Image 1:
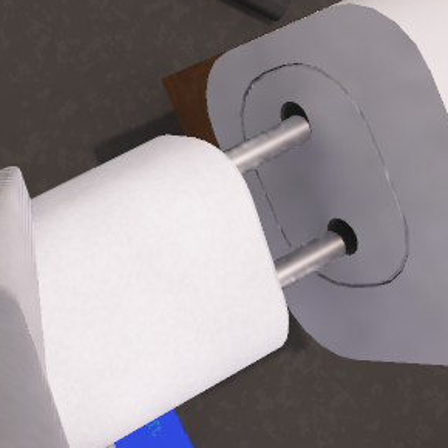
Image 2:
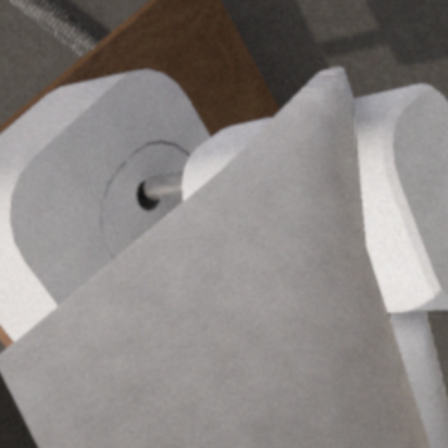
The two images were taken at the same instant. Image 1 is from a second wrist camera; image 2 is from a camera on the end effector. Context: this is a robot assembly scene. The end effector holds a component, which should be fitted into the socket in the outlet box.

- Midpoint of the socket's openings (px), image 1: (318, 178)
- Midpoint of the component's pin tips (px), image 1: (320, 185)
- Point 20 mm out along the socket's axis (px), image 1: (213, 232)
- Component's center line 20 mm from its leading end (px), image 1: (212, 243)
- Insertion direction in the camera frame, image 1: [0.86, -0.40, 0.31]
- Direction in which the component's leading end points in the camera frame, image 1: [0.87, -0.43, 0.24]
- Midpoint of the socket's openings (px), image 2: (172, 233)
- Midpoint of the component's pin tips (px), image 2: (170, 231)
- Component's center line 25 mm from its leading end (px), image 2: (269, 218)
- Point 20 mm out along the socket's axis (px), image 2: (248, 229)
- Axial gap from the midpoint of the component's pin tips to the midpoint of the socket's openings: 0.7 mm
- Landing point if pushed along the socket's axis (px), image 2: (168, 231)
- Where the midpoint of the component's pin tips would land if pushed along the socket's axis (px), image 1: (324, 184)
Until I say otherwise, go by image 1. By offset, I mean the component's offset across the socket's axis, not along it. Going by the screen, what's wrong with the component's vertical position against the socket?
It's low
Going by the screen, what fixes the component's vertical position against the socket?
Bring it higher
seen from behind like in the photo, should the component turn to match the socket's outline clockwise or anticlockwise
anticlockwise
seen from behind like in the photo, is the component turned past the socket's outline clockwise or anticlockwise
clockwise
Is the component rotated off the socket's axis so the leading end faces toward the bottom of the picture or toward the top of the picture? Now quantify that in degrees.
1 degree up
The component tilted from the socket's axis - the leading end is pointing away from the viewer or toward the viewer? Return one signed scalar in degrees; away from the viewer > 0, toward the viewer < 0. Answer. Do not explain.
-4
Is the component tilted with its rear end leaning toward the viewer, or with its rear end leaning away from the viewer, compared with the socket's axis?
Away
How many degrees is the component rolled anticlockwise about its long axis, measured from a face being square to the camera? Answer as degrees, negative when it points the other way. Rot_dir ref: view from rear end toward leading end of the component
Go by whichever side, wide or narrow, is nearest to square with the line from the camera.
-23
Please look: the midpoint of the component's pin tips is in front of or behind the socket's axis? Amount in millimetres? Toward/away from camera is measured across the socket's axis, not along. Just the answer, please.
0.6 mm in front
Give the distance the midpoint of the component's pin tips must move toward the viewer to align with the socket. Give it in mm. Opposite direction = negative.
-0.6
